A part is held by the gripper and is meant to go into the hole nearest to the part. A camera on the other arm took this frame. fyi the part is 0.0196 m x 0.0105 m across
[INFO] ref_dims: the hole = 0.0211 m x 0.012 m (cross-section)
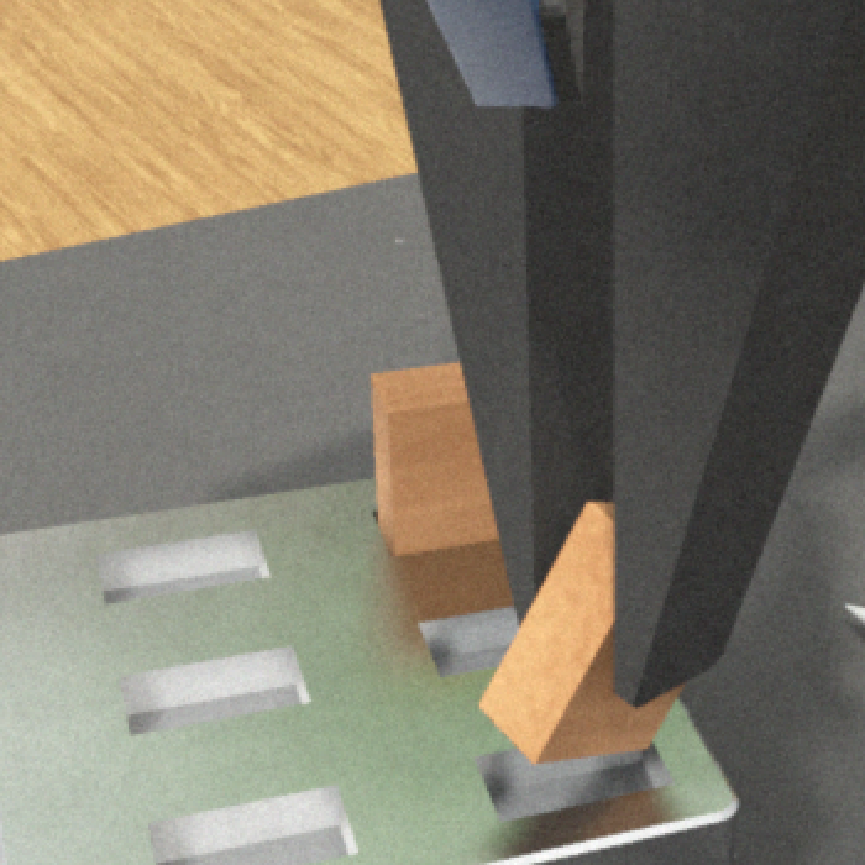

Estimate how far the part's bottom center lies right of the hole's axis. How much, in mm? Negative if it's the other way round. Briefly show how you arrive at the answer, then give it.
Bottom at [563, 730], hole at [574, 770]
Gap along the axis ≈ 6.3 mm
Pushed straight in, it lands at [563, 771]
Its miss has a component of 10.4 px left
Scale that way ≈ 8.55 px/mm
Offset = 10.4 / 8.55 = 1.2 mm
Answer: -1.2

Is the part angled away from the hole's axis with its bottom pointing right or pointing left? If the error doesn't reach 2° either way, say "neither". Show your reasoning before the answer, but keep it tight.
Bottom at [563, 730]
10 mm back along its center line: [601, 661]
If it were straight, that would be at [564, 660]
The difference has a component of 37.9 px right
At about 8.83 px/mm, that's 37.9 / 8.83 = 4.3 mm
Its tail end leans asin(4.3 / 10) = 25° that way, so its bottom points left
Answer: Left

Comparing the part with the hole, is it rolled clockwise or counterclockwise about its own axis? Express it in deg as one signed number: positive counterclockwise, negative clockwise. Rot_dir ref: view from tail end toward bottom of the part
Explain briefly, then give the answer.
Across its bottom, its midline runs from [536, 701] to [591, 758]
Matched to the hole, that would run from [550, 702] to [577, 758]
So it's rolled about 23° counterclockwise
Answer: 23

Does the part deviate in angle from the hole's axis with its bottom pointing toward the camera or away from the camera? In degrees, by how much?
8° toward

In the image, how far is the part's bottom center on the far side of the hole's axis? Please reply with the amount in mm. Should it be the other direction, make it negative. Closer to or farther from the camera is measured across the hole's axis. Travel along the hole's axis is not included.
-0.3

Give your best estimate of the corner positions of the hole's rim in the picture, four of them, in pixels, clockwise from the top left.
[473, 756], [642, 722], [675, 783], [500, 821]

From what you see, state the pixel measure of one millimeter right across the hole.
8.5

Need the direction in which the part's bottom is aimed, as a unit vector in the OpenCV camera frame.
[-0.47, 0.83, 0.30]
